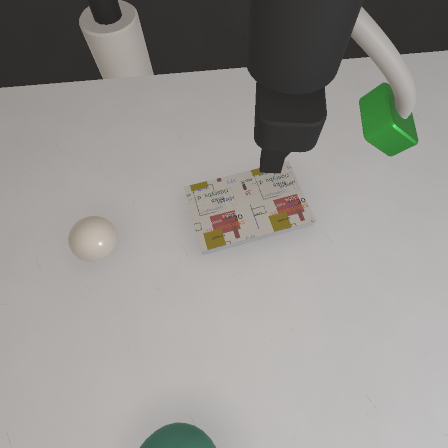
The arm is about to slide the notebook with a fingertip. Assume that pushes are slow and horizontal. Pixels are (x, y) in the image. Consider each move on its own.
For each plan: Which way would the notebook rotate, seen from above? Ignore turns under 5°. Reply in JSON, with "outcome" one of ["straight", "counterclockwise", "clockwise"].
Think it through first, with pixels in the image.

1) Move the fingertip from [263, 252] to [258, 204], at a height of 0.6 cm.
Center of mass: [247, 205]
Looking along the push, its line passes 1.2 cm right of the center of mass.
Pushing on the right turns it counterclockwise.
Answer: {"outcome": "counterclockwise"}

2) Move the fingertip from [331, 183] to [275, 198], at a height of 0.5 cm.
Center of mass: [247, 205]
The line of the push goes through the center of mass.
That leaves almost no lever to turn it.
Answer: {"outcome": "straight"}

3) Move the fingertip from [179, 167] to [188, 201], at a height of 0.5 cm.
Center of mass: [247, 205]
Looking along the push, its line passes 6.3 cm right of the center of mass.
Pushing on the right turns it counterclockwise.
Answer: {"outcome": "counterclockwise"}

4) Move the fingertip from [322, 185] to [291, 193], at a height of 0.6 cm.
Center of mass: [247, 205]
Looking along the push, its line passes 0.1 cm right of the center of mass.
That leaves almost no lever to turn it.
Answer: {"outcome": "straight"}
